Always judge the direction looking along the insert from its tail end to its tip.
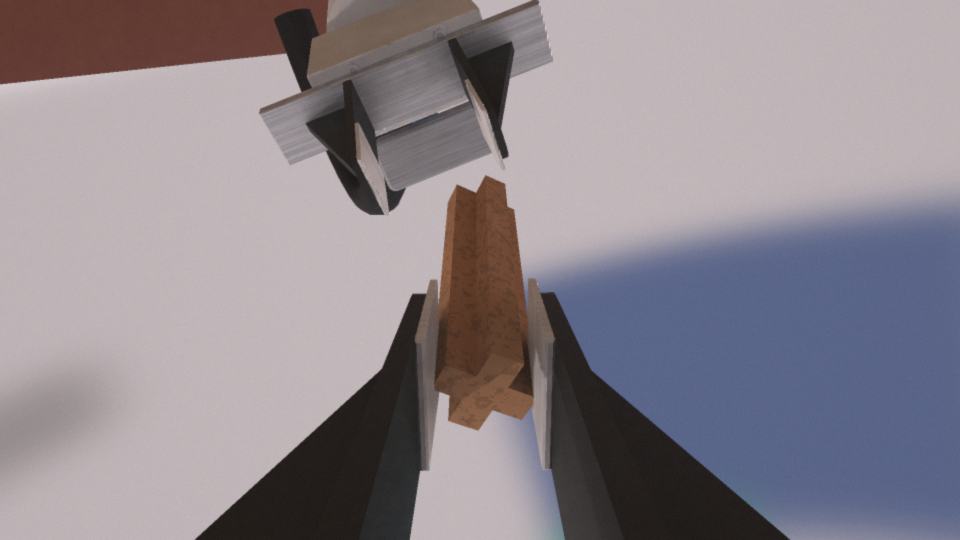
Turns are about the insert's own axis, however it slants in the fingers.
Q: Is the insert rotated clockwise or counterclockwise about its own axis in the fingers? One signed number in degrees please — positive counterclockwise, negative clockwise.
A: -26
